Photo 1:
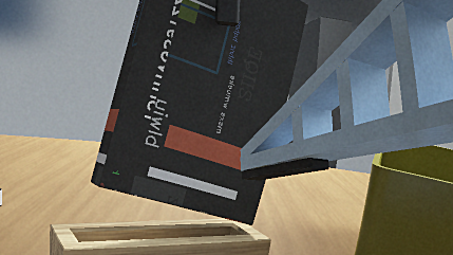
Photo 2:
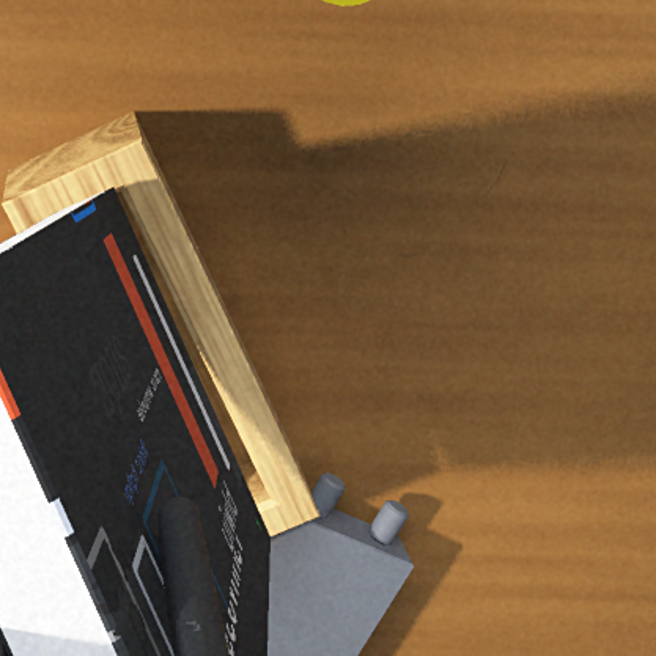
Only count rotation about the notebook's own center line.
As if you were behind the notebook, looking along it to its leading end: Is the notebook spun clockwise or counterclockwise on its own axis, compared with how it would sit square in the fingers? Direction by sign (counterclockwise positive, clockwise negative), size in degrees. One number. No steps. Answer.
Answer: 23

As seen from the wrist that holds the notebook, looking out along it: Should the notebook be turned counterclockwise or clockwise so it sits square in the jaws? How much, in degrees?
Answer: 23° clockwise
